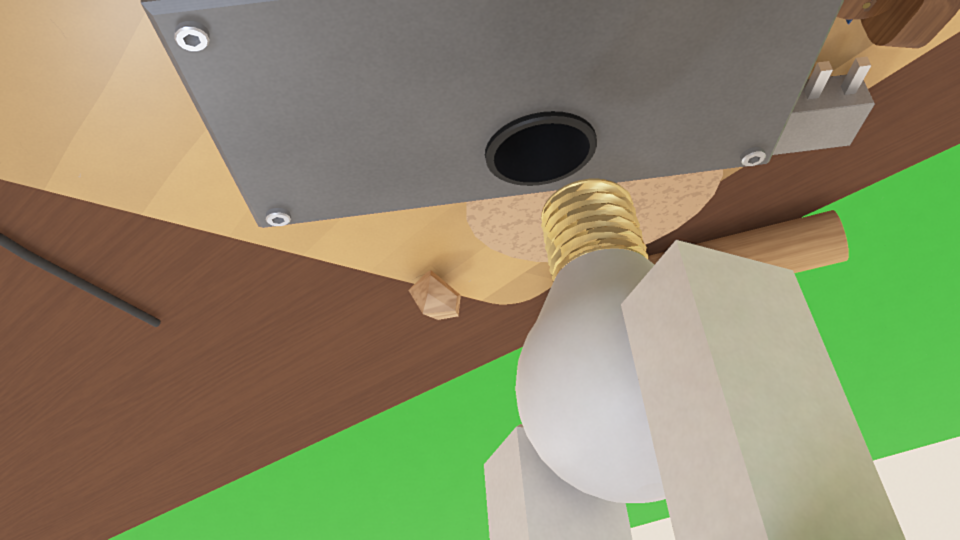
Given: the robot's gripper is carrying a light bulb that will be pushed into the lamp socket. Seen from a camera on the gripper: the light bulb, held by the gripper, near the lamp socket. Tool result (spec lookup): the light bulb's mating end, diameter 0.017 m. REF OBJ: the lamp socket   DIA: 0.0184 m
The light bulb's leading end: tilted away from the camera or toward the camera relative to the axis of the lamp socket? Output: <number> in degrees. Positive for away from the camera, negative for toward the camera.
+12
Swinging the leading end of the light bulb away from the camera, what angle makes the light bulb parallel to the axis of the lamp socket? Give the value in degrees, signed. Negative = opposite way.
-12
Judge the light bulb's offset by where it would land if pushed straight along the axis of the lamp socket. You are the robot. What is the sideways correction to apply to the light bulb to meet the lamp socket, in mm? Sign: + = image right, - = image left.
-6 mm
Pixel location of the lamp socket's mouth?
(541, 154)
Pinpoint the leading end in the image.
(585, 209)
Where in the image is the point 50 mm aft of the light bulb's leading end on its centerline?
(646, 462)
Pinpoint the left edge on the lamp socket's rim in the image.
(494, 165)
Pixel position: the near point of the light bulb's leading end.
(580, 180)
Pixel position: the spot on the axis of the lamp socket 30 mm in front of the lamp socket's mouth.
(570, 294)
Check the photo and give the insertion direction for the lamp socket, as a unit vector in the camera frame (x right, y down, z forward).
[-0.13, -0.87, 0.48]
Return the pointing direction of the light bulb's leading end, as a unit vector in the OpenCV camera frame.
[-0.09, -0.76, 0.64]
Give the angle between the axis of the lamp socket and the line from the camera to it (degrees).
54 degrees
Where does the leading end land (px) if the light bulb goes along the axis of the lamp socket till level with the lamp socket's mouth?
(571, 147)
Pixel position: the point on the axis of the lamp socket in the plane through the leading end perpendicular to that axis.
(554, 216)
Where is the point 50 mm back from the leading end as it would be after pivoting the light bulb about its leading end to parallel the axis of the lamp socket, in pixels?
(648, 486)
